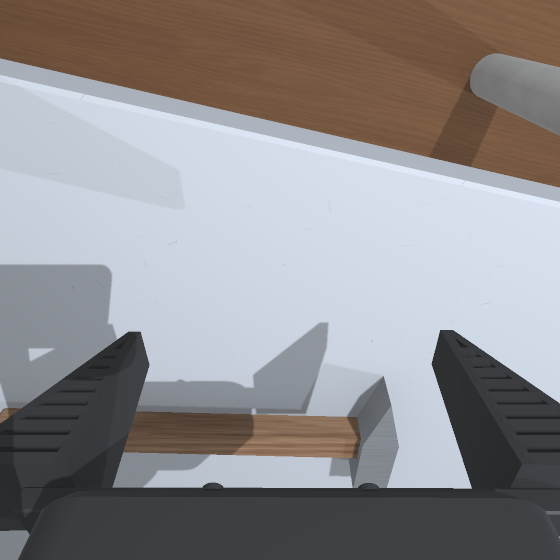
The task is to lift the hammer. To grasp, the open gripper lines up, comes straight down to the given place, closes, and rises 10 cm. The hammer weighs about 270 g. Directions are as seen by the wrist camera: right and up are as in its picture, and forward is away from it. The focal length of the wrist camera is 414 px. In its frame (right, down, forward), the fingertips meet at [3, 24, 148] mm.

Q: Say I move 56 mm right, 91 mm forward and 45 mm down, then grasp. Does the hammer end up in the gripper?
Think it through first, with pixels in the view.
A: Open fingertips: [293, 400] and [474, 400]
Their height above the table: 8 mm
Way in: clear.
The fingers overlap it by 14 mm from their tips.
Width at the pads: 12 mm
Once gripped, the pads press on it about 15° from head-on.
Weight: about 270 g
Center of mass: [344, 442], 41 mm horizontally from the middle of where it's gripped
The pads can hold that.
Answer: Yes
